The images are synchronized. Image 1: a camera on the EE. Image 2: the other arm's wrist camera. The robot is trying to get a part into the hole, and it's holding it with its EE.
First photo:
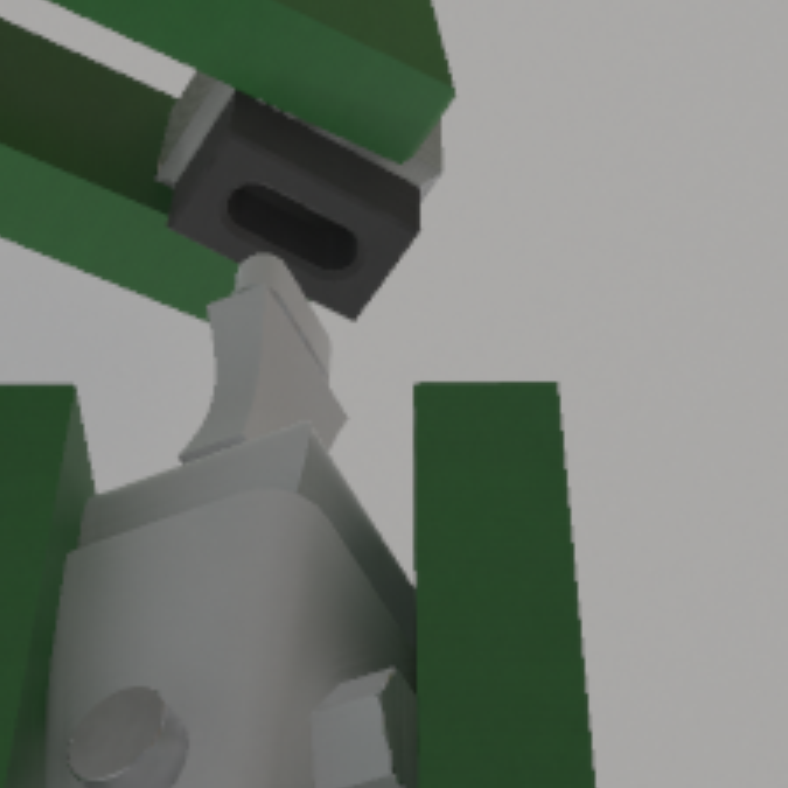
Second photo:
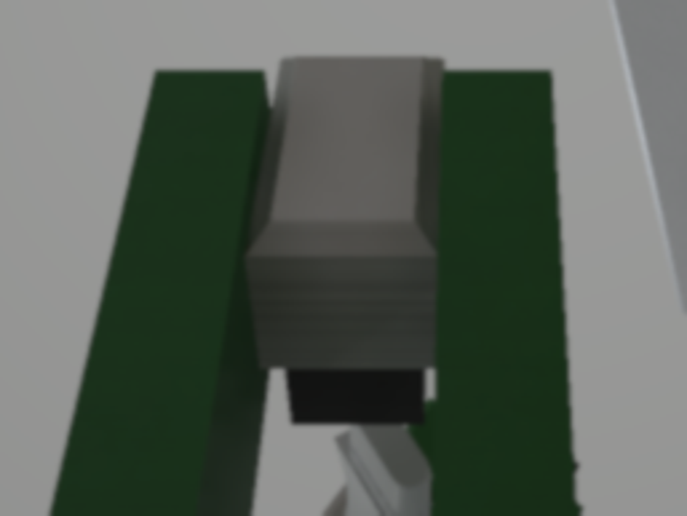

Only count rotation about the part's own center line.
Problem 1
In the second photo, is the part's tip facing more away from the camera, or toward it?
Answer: Toward

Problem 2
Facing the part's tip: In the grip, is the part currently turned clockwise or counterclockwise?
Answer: Clockwise
